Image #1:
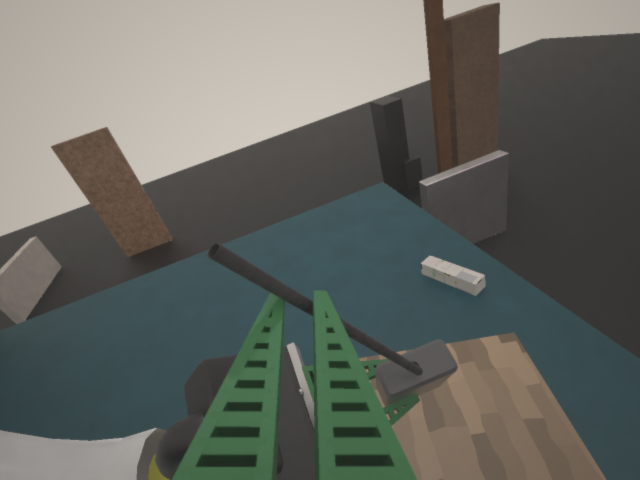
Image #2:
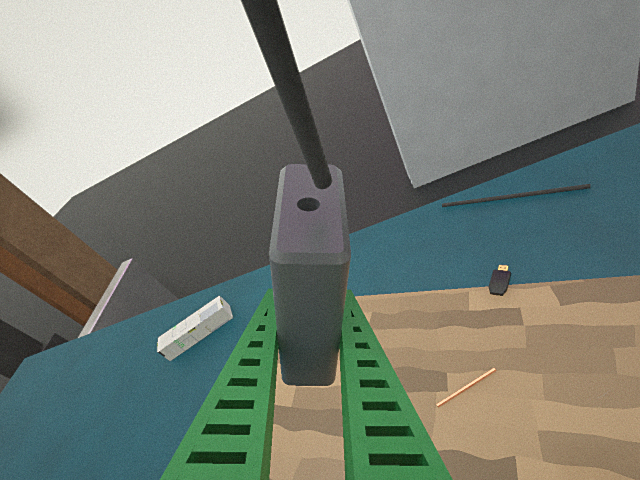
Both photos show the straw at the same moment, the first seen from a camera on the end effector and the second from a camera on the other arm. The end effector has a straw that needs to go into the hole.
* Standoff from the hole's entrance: 7.1 mm
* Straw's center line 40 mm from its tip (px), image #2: [271, 35]
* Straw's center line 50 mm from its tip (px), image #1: [374, 345]
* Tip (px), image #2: [323, 181]
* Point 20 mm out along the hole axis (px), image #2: [308, 133]
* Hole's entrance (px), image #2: [308, 204]
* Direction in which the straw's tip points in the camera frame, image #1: [0.60, 0.47, 0.65]
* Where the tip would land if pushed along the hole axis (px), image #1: [417, 373]

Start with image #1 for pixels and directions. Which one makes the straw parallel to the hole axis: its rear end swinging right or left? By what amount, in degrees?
Right, 27.0 deg

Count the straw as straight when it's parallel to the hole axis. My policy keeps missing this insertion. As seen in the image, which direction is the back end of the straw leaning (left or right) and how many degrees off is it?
Left, 27.0 degrees
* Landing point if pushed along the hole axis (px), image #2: [322, 204]
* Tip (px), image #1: [418, 371]
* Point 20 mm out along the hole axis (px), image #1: [417, 359]

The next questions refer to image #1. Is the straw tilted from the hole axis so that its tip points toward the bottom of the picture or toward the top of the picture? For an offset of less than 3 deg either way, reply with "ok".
Down

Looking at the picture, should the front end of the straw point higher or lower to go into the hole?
higher

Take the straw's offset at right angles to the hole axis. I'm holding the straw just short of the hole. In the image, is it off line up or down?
down

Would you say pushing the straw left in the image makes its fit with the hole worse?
No

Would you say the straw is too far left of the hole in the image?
No
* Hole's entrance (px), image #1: [413, 367]
